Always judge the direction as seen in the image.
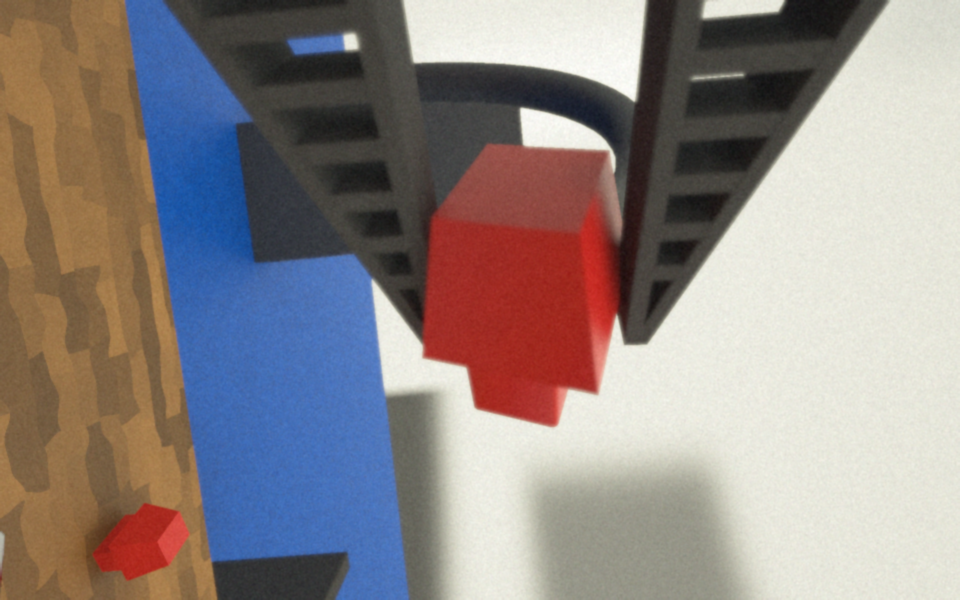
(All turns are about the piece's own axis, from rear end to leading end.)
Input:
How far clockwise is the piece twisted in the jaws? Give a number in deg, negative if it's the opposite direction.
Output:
17
